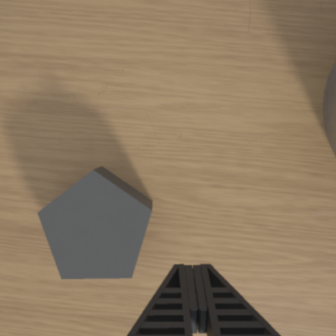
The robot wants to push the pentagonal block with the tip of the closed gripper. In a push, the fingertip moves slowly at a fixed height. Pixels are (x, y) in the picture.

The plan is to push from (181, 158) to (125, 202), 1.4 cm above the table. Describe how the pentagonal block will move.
It slides along with almost no turn.
